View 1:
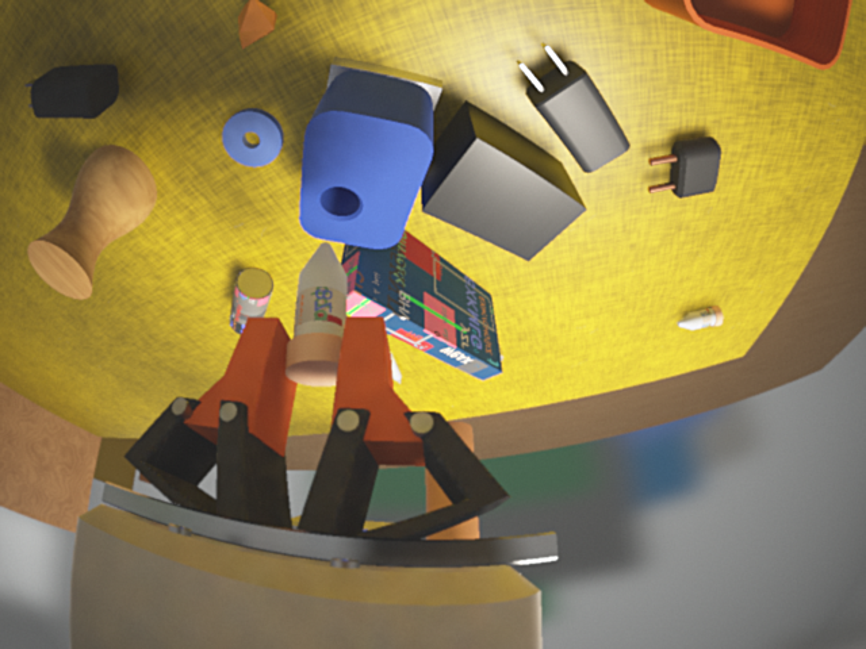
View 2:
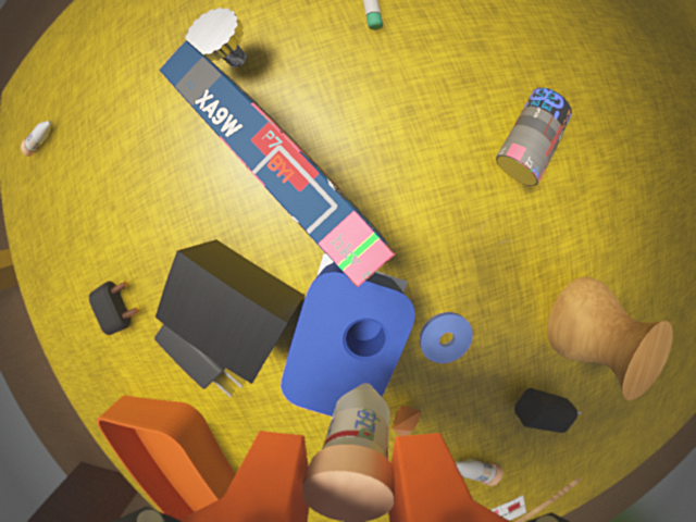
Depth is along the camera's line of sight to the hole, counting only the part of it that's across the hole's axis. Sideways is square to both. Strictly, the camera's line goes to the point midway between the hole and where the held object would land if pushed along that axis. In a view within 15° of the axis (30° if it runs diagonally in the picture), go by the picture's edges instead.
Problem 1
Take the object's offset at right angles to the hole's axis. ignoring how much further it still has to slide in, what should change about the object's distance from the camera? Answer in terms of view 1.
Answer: make it farther
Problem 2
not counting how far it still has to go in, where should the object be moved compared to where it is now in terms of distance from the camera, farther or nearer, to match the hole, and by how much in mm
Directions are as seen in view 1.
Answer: farther, 6.2 mm
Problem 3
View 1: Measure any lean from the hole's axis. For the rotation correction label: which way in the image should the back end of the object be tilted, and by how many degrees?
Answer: Left, 6°
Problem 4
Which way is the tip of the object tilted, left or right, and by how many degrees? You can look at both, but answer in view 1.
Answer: Left, 6 degrees
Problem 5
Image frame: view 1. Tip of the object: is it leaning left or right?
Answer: Left.
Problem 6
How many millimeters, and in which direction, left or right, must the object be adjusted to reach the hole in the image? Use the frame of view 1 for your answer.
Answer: 1.4 mm, right
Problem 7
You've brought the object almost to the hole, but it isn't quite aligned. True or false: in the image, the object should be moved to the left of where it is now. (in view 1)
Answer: False
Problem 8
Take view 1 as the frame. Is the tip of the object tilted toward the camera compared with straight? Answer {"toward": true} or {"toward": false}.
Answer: {"toward": false}
